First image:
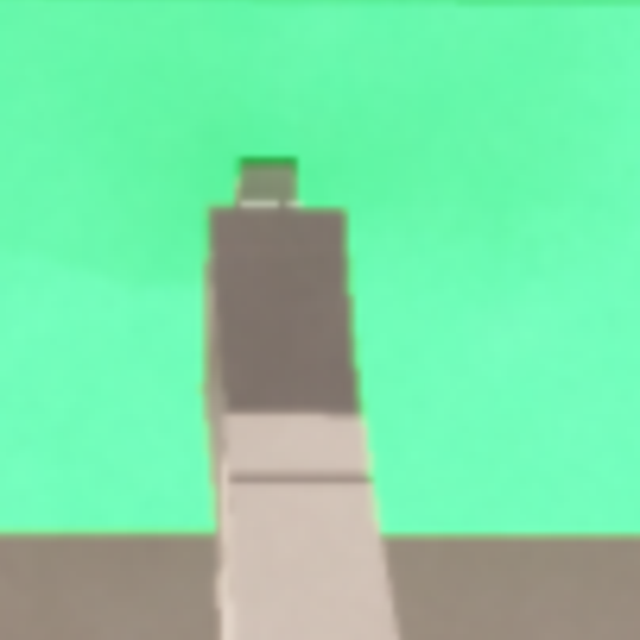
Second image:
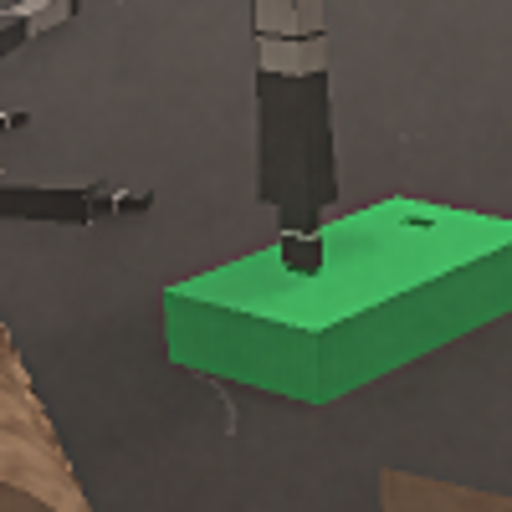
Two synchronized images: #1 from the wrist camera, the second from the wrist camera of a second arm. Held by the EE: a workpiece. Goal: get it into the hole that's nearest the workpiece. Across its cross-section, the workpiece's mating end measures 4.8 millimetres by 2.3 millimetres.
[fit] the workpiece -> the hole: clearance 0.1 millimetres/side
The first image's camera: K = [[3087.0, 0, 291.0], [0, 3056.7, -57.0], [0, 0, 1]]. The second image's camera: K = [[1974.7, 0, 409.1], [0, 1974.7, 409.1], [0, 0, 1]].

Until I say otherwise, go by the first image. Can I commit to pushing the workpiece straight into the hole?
Yes. It's lined up and straight, so push it straight in.

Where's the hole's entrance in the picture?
(265, 209)

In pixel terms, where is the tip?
(265, 215)

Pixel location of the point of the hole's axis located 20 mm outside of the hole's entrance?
(285, 428)

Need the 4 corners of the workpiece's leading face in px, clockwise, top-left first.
(239, 163), (294, 164), (291, 266), (236, 266)

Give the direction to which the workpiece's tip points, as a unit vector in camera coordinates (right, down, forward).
[-0.04, -0.32, 0.95]

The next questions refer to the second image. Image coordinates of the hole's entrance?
(303, 269)

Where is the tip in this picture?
(302, 264)

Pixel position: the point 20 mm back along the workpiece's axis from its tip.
(293, 111)

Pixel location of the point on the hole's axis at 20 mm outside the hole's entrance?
(295, 116)

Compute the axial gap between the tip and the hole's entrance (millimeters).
1

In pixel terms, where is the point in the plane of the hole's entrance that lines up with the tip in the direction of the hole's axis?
(302, 269)

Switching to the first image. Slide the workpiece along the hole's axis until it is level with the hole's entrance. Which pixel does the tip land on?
(264, 208)
